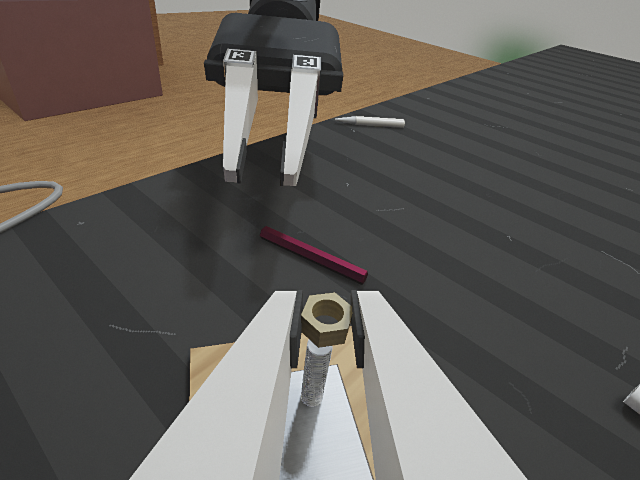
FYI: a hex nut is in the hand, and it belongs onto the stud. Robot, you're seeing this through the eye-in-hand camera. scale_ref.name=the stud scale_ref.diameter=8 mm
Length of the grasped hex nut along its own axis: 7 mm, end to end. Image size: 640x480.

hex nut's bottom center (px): (325, 327)
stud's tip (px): (319, 344)
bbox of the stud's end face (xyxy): [307, 334, 332, 355]
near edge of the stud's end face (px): (318, 355)
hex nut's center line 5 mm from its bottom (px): (327, 315)
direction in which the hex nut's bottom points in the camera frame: [-0.10, 0.78, 0.62]
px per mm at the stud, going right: 3.3
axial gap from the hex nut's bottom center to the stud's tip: 11 mm
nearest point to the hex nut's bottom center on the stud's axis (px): (323, 320)
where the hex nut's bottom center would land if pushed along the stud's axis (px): (321, 351)
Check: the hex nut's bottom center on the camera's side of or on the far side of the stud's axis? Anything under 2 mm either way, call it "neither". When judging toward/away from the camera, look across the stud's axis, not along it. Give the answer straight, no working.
camera's side
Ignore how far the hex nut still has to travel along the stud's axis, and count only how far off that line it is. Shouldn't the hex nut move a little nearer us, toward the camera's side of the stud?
No
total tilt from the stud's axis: 1°
